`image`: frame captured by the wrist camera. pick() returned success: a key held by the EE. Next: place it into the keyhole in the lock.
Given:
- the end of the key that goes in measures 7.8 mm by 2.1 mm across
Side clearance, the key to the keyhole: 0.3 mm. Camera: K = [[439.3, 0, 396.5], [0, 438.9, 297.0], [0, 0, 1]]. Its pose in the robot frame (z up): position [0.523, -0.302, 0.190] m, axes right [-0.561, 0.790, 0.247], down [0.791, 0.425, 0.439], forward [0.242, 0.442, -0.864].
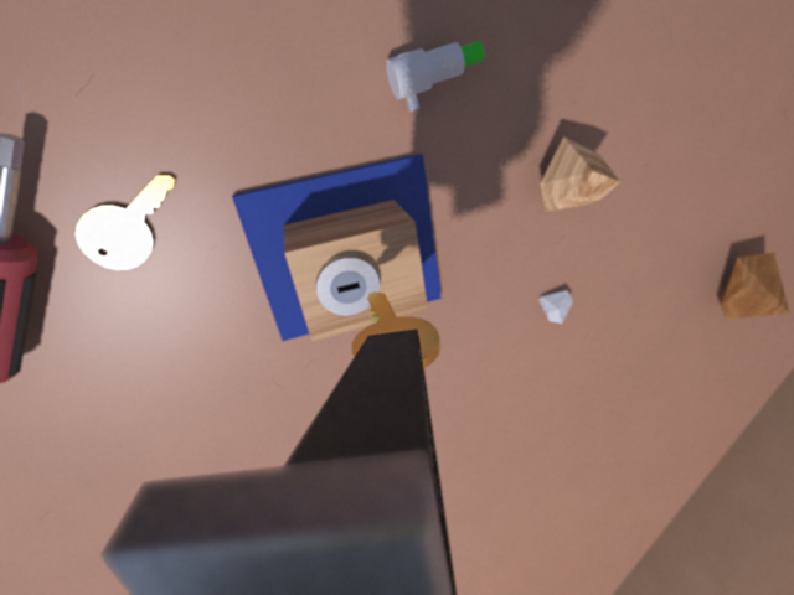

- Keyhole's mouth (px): (348, 287)
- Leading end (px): (372, 294)
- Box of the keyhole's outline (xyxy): [336, 281, 360, 293]
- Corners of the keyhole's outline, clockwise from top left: (336, 287), (358, 281), (360, 287), (338, 293)
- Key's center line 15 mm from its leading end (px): (381, 314)
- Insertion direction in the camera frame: [-0.25, -0.44, 0.86]
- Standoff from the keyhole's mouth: 10.8 mm
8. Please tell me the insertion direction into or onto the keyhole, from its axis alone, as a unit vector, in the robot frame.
[0.00, 0.00, -1.00]
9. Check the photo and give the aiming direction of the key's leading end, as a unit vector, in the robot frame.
[0.00, 0.00, -1.00]
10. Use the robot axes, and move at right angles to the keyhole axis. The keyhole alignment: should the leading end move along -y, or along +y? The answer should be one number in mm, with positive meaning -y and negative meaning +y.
5.0
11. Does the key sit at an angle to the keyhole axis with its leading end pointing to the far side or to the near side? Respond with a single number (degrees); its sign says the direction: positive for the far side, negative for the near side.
0
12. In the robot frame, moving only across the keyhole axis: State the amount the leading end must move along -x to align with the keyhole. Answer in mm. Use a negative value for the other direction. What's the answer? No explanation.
-5.2
